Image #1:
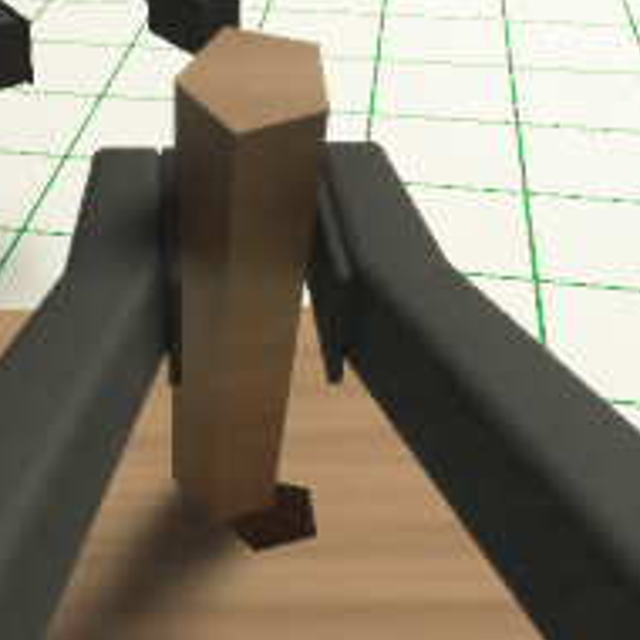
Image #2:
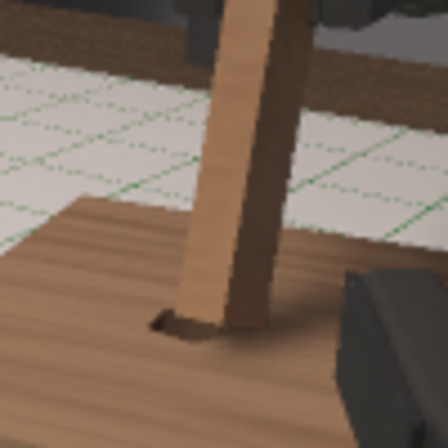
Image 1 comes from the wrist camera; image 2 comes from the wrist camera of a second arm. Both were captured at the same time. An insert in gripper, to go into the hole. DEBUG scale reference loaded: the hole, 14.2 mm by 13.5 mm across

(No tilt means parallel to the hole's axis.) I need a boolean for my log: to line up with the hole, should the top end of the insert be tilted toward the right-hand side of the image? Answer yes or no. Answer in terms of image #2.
no
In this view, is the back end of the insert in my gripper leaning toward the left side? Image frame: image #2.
No
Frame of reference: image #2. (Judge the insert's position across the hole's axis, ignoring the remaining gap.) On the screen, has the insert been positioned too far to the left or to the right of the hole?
It has been positioned too far to the right.
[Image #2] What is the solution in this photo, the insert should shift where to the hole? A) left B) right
A
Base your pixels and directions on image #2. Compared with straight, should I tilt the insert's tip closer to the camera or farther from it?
Farther from the camera.
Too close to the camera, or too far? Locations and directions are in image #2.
Too close.
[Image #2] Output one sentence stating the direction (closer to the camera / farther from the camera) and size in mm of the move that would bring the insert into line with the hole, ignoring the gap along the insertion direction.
Move it 4.7 mm farther from the camera.
